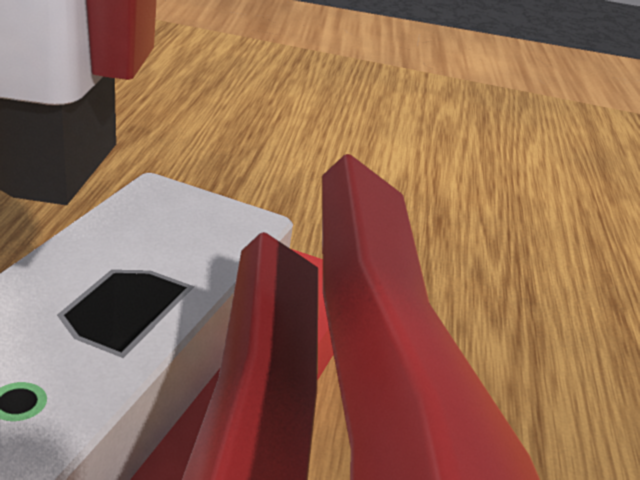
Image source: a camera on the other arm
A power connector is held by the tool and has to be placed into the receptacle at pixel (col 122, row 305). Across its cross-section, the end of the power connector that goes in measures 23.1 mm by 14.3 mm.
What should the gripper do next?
Roll the power connector 15.2° clockwise, as seen from its top. Move the power connector 12.1 mm right and 1.6 mm away from the camera. Then slide it straight in.
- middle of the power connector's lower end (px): [51, 167]
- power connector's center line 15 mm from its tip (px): [45, 80]
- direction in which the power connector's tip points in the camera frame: [-0.11, 0.86, 0.51]
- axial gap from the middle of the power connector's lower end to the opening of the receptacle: 29.8 mm
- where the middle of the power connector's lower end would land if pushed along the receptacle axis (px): [55, 312]
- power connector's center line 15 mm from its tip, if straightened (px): [48, 81]
